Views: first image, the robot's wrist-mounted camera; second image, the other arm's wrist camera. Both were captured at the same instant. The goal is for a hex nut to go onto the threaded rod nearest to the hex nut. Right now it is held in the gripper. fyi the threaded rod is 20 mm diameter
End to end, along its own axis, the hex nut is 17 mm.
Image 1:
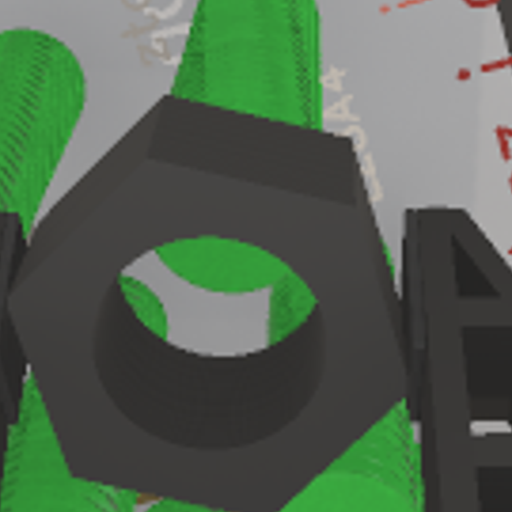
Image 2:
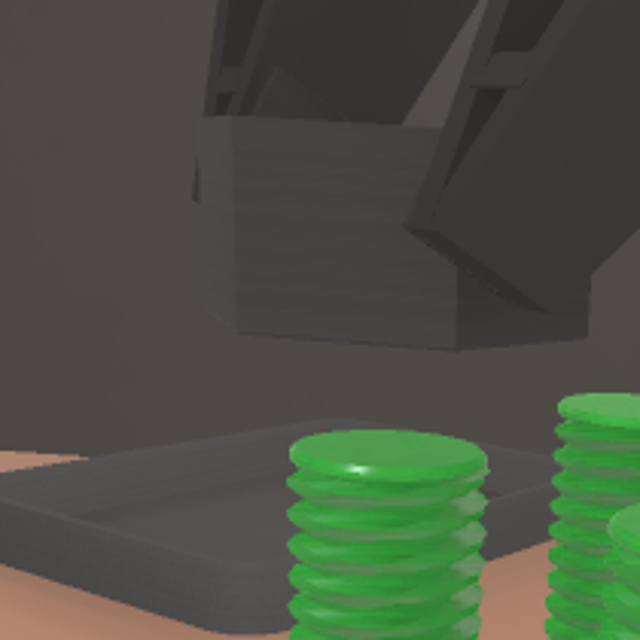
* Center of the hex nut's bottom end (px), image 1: (221, 262)
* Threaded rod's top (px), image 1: (231, 214)
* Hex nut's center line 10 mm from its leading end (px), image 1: (214, 308)
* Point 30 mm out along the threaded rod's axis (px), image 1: (212, 352)
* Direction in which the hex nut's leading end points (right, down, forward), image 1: [0.01, -0.27, 0.96]
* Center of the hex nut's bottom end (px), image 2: (392, 324)
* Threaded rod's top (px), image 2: (389, 447)
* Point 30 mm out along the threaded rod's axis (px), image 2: (393, 116)
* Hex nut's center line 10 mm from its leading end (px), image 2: (394, 212)
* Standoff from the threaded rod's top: 0.0118 m
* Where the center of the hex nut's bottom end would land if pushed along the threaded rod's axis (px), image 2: (391, 448)
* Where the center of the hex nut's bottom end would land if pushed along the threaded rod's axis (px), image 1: (228, 214)
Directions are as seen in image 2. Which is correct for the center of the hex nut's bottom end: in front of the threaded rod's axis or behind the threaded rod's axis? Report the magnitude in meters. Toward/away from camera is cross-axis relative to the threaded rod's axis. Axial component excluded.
In front, 0.0003 m
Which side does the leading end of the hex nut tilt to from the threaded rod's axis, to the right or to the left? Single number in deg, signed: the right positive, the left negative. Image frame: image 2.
0
